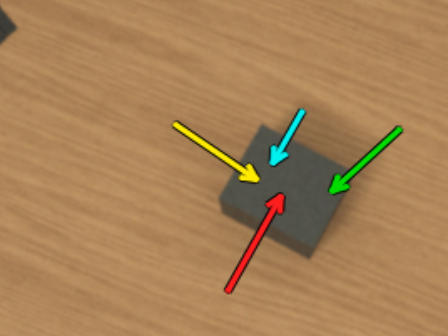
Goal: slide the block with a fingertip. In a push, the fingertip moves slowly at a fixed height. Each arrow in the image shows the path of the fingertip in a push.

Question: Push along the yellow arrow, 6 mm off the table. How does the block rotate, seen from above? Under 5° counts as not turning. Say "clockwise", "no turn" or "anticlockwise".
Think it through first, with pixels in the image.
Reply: The push goes from [175, 124] to [256, 179].
In the image, it goes mostly right.
The center of mass is at [286, 193]. Projected to the push's height, it's at [285, 198].
The push's line passes through the center of mass.
Pushing right, through the center of mass, slides it with almost no turn.
Answer: no turn
